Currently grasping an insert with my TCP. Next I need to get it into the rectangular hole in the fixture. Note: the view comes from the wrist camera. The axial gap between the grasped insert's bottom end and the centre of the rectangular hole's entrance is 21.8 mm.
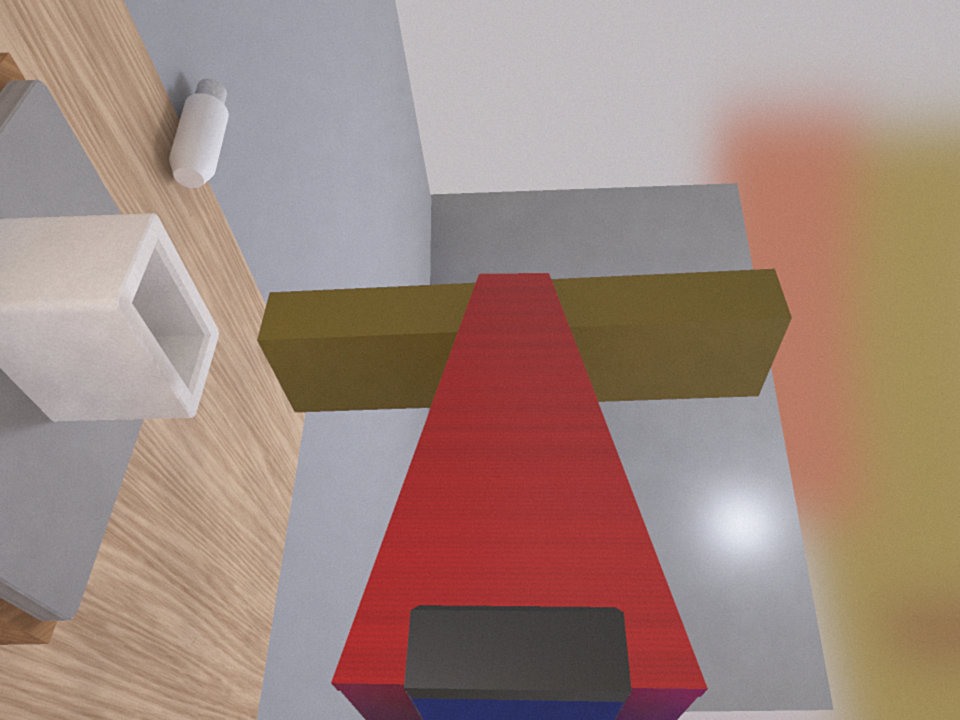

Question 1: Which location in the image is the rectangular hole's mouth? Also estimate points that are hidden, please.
(176, 320)
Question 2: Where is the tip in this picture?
(282, 354)
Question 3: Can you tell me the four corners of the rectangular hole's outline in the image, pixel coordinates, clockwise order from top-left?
(158, 244), (208, 334), (192, 389), (135, 302)
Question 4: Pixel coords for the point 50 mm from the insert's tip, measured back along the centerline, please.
(515, 345)
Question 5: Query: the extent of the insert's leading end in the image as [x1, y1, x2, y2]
[256, 292, 304, 412]
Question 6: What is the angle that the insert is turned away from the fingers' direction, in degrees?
90.9°
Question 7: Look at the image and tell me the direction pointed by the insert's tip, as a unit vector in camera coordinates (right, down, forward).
[-1.00, 0.04, 0.07]
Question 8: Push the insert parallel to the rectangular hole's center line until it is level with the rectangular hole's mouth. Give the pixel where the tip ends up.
(182, 357)
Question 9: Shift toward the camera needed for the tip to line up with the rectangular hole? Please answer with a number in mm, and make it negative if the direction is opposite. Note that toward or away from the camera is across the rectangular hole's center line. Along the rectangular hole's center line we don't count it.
+2.2
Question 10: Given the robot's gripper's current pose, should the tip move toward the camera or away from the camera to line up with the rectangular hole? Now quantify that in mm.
toward, 2.2 mm
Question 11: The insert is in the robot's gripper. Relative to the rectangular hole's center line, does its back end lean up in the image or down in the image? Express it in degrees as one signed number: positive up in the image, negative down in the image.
+0.7
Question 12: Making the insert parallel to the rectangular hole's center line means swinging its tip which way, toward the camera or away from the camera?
toward
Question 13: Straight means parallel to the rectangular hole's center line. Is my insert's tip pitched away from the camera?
Yes.
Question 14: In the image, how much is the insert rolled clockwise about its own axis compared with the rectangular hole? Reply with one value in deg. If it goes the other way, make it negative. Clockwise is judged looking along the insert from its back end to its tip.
0.0
